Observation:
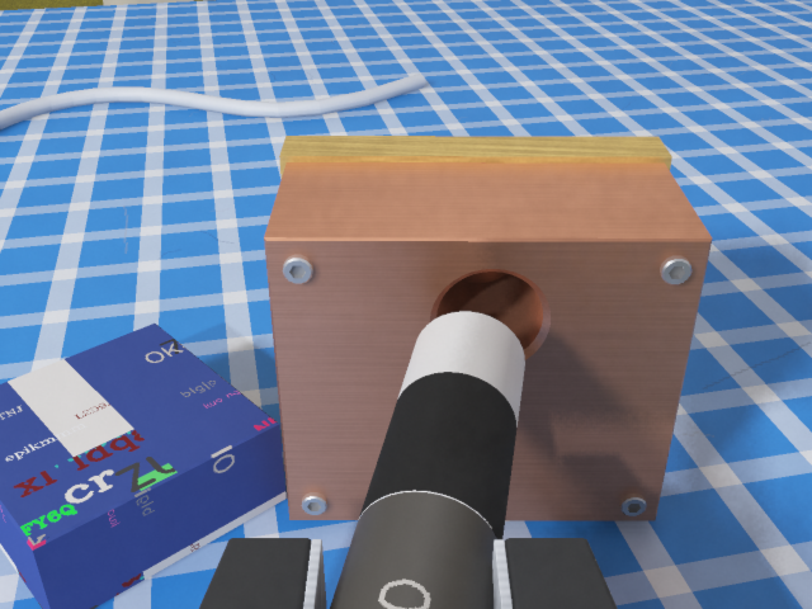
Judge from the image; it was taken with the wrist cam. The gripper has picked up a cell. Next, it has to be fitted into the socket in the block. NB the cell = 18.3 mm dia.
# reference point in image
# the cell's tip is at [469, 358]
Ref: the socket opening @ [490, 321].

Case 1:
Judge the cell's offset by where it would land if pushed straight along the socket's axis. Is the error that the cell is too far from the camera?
No
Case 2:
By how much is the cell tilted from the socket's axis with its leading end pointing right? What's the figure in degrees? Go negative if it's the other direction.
10
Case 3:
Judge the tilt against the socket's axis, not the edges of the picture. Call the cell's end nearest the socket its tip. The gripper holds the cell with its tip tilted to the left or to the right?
The tip is tilted to the right.
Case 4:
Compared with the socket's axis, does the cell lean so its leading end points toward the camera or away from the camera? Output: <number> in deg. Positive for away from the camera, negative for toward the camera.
2
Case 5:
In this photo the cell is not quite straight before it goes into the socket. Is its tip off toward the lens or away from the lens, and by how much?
Away from the lens, 2°
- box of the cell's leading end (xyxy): [415, 310, 525, 403]
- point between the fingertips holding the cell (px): [408, 582]
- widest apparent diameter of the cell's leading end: 111 px
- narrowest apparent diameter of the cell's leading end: 92 px
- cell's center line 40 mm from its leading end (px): [430, 531]
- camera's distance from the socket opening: 15.8 cm
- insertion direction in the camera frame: [0.00, -0.52, 0.85]
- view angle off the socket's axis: 33°
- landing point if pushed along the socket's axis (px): [465, 319]
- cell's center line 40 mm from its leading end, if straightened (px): [487, 538]
